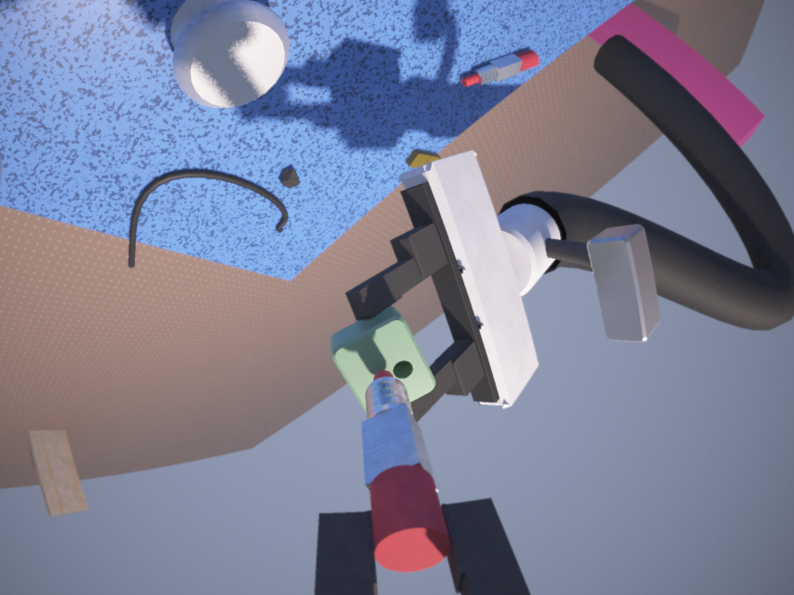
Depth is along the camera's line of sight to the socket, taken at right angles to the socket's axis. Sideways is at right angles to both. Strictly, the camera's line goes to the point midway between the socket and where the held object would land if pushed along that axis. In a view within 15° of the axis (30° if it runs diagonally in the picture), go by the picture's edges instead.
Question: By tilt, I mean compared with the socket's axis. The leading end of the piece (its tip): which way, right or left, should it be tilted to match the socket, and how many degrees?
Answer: Left, 6.0°
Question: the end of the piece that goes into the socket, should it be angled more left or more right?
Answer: left
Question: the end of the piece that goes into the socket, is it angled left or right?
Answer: right
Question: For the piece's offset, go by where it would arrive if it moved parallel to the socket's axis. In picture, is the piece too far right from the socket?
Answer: No
